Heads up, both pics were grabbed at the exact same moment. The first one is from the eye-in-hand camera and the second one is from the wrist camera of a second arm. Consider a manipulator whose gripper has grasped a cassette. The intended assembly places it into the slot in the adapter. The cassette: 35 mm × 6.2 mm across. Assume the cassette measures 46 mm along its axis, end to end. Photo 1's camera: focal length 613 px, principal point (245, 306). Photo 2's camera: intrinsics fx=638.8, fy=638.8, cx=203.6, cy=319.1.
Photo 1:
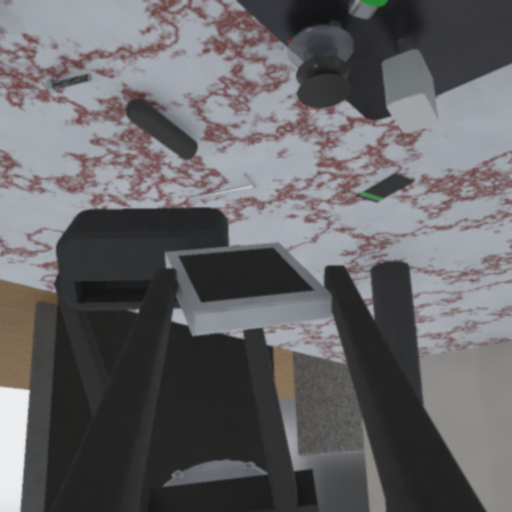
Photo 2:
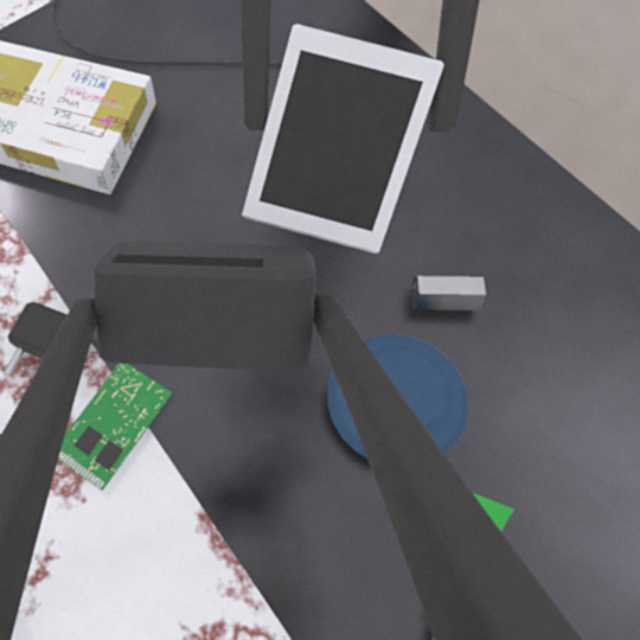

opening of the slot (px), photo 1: (132, 291)
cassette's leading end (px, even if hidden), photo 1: (222, 256)
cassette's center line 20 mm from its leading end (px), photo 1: (238, 279)
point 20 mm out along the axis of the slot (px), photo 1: (122, 320)
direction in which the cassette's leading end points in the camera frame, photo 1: [-0.25, -0.39, 0.89]
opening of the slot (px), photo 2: (187, 260)
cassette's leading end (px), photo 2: (309, 233)
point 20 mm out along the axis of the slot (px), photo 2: (186, 176)
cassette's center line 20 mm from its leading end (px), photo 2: (333, 154)
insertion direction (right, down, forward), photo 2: [0.00, 0.93, 0.36]
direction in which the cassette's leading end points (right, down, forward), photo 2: [-0.24, 0.91, 0.32]
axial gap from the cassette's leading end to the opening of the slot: 4 mm
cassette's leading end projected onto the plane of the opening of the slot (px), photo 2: (308, 250)
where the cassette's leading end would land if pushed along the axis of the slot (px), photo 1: (223, 251)

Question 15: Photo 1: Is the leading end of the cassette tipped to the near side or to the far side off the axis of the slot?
far side

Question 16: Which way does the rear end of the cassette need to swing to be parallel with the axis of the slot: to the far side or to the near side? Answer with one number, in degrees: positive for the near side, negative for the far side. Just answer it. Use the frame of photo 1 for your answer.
-6

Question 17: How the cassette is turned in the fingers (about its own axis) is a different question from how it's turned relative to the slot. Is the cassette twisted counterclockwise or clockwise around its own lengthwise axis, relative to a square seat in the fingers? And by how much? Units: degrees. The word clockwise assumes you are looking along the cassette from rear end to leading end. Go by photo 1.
0°

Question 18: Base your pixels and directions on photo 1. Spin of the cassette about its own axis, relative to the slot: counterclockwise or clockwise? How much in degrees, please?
clockwise, 1°

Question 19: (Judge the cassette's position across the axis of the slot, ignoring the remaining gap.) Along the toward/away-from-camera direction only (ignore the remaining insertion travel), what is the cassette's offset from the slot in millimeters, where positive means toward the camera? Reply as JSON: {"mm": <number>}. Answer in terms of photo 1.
{"mm": 20}

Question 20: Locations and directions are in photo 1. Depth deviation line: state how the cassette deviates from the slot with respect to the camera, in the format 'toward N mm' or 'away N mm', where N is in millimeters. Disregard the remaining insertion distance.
toward 20 mm

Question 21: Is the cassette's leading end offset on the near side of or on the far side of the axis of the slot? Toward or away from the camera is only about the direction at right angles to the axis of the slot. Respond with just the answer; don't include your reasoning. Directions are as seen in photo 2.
far side
